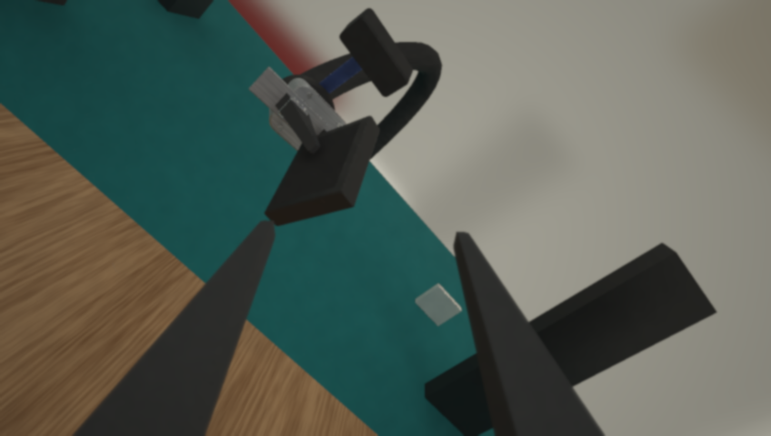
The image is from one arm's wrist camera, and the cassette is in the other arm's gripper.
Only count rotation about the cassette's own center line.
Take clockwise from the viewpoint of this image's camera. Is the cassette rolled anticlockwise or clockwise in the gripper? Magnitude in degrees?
Clockwise, 13°
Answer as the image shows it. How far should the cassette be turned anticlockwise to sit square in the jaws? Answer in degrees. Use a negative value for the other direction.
13
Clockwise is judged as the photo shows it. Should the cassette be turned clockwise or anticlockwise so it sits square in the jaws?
Anticlockwise
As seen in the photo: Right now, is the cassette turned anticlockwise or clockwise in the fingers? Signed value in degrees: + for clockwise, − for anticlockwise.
13
